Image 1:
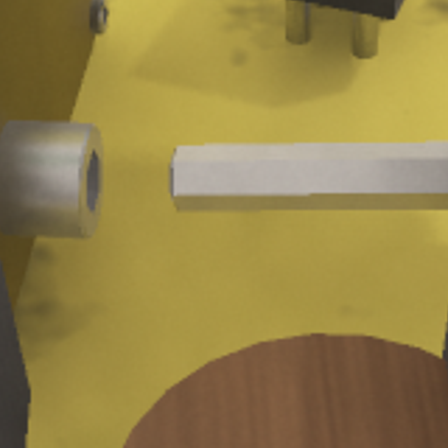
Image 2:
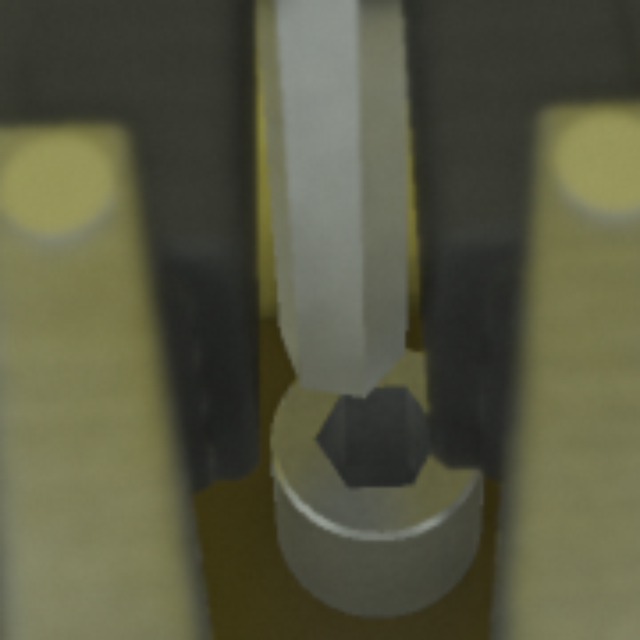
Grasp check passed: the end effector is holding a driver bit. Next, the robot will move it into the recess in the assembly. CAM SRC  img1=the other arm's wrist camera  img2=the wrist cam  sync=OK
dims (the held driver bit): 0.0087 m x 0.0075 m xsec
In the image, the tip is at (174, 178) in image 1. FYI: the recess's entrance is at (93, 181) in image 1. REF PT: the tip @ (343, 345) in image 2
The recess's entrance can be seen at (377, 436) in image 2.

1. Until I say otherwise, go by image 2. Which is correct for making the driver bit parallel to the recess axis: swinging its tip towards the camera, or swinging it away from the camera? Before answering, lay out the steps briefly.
If it were straight, the driver bit would be seen about 32° from end-on
It's seen about 28° from end-on
Its back end leans 32 - 28 = 4° towards the camera, so its tip points away from the camera
Final answer: Towards
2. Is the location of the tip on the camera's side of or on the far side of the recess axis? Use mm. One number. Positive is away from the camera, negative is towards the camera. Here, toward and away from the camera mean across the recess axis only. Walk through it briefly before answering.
Image 2: tip at (343, 345), recess at (377, 436)
Image 1: tip at (174, 178), recess at (93, 181)
Let g be the gap along the axis, d the offset away from image 2's camera, and s the offset to the right in image 2
s ≈ -2.3 mm
In image 2 it looks 5.9 mm out along the axis: 0.5 g + 0.86 d + 0.01 s = 5.9
In image 1 it looks 10.7 mm out along the axis: 0.98 g + 0.13 d - 0.15 s = 10.7
Solving: g = 10.5 mm, d = 0.8 mm
Final answer: 0.8
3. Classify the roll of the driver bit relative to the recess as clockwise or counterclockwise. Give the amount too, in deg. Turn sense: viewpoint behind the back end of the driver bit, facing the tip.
Clockwise, 12°
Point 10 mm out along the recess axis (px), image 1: (168, 185)
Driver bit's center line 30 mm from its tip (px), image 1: (403, 175)
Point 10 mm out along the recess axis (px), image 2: (376, 358)
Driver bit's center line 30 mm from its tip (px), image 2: (334, 97)
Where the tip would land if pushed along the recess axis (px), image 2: (345, 426)
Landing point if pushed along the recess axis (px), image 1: (97, 174)
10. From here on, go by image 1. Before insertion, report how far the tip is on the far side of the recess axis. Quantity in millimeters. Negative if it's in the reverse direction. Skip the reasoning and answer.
2.3
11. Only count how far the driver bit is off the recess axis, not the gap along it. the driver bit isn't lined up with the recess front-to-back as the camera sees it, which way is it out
back, away from the camera
